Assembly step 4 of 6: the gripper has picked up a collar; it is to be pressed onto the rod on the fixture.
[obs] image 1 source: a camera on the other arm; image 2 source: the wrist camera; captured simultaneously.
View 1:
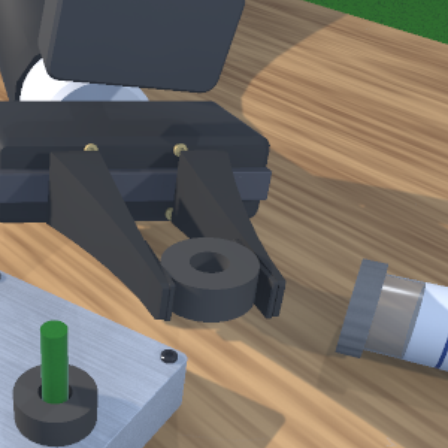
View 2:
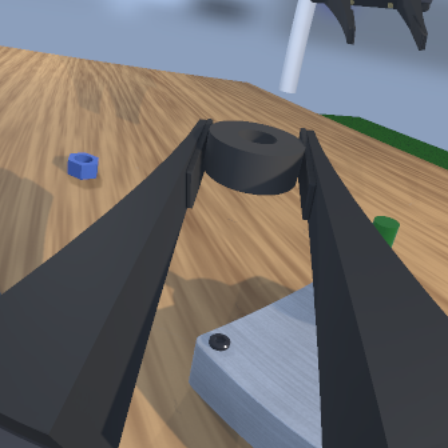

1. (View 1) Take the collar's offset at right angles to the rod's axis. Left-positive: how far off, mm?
-42.9 mm
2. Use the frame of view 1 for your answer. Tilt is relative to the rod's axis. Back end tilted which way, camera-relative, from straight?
Away from the camera.
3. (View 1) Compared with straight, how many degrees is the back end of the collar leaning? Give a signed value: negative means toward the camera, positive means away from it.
+3°
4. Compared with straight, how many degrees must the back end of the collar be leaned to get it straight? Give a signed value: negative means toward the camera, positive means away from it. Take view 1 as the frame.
-3°
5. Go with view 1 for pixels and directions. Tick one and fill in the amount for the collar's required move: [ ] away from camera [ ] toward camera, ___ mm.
Toward camera, 9.1 mm
